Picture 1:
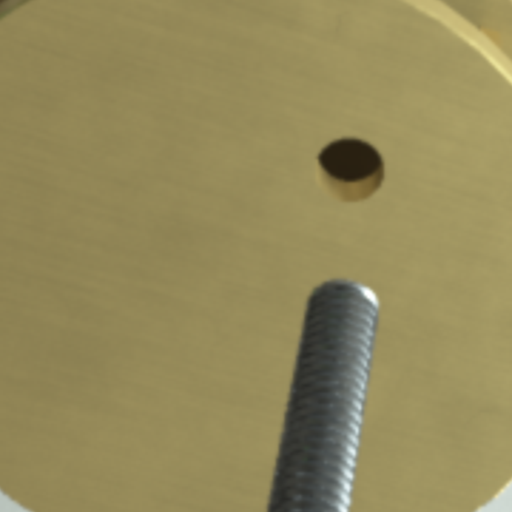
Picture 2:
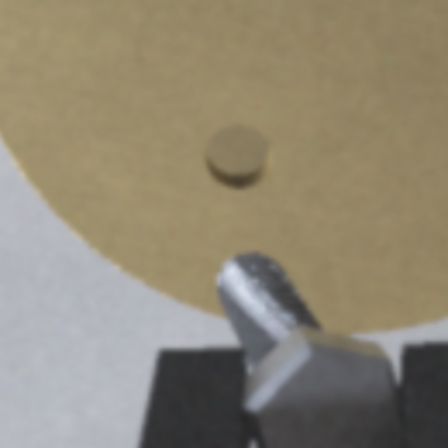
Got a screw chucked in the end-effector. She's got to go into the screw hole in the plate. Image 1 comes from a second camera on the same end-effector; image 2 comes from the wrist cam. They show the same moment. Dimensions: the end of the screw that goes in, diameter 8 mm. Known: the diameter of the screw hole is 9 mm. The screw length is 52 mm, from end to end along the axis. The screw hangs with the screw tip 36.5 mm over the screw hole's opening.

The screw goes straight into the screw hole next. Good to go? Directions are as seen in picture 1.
Not yet. Tilt the screw's back end 5.3 degrees right and 10.7 degrees towards the camera, pivoting on its tip. Shift the screw 2.6 mm away from the camera. Then guide it straight in.
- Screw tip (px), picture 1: (343, 304)
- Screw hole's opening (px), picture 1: (349, 170)
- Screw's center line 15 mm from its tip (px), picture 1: (326, 404)
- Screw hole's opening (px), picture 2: (239, 157)
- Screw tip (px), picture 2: (251, 285)
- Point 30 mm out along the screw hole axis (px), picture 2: (247, 241)
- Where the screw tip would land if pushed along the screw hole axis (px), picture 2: (240, 175)
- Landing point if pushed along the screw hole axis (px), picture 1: (348, 151)
